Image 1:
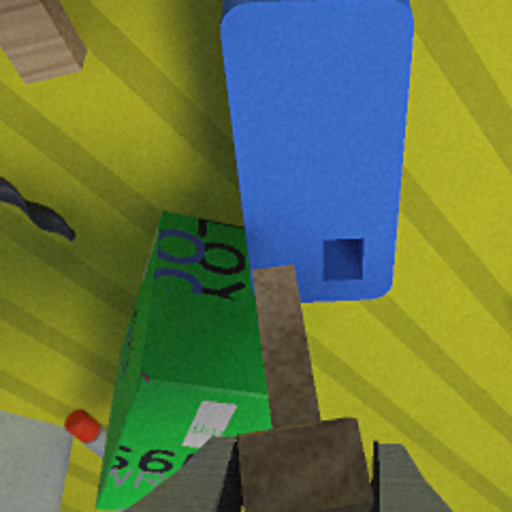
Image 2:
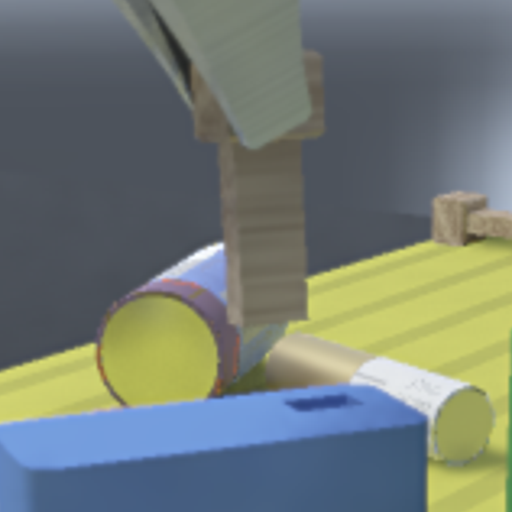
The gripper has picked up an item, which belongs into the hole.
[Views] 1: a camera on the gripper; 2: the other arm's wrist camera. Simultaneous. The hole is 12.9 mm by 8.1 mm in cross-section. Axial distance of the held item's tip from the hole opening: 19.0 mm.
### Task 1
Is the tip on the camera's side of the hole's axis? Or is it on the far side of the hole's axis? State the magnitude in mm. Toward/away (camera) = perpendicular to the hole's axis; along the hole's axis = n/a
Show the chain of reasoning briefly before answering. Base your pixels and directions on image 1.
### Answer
Image 1: tip at (275, 289), hole at (343, 260)
Image 2: tip at (268, 321), hole at (323, 402)
Let g be the gap along the axis, d the offset away from image 1's camera, and s the offset to the right in image 1
s ≈ -12.9 mm
In image 1 it looks 3.9 mm out along the axis: 0.76 g + 0.65 d + 0.03 s = 3.9
In image 2 it looks -9.1 mm across the axis (right is positive): 0.91 d - 0.4 s = -9.1
Solving: g = 19.0 mm, d = -15.7 mm
So: camera's side, 15.7 mm

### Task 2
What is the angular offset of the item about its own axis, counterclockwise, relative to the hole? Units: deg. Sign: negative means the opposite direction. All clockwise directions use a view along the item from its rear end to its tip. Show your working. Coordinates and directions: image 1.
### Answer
Across its tip, its midline runs from (254, 291) to (295, 286)
Matched to the hole, that would run from (254, 291) to (295, 286)
So it's rolled about 0°
So: 0

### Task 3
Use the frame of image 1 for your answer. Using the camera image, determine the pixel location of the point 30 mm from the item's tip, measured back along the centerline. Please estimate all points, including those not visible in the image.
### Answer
(299, 450)

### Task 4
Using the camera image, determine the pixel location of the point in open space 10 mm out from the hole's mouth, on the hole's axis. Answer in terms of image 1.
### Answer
(346, 299)

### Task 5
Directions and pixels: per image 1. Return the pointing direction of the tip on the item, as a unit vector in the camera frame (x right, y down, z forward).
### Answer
[-0.17, -0.71, 0.68]

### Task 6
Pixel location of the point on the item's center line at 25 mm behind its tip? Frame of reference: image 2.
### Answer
(260, 169)

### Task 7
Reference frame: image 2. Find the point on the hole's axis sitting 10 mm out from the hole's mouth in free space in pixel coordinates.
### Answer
(323, 348)

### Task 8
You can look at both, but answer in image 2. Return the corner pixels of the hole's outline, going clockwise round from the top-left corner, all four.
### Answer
(281, 401), (346, 393), (365, 404), (298, 412)

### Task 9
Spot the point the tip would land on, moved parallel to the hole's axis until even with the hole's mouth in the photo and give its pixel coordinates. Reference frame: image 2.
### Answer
(269, 431)

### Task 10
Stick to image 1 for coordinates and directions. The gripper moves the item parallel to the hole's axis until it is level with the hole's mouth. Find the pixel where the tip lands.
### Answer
(274, 209)
